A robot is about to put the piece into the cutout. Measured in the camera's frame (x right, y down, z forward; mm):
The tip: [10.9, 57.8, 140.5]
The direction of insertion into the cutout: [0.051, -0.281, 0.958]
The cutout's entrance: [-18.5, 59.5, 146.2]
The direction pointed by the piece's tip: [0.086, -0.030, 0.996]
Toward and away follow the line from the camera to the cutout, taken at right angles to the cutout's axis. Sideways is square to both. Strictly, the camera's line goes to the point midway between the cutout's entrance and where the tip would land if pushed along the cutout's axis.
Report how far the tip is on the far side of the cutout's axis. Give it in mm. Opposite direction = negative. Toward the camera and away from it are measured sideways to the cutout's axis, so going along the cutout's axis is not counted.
-6.2
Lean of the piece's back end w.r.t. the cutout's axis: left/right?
Left
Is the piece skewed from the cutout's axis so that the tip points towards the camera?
No
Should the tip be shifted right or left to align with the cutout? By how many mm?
29.1 mm left
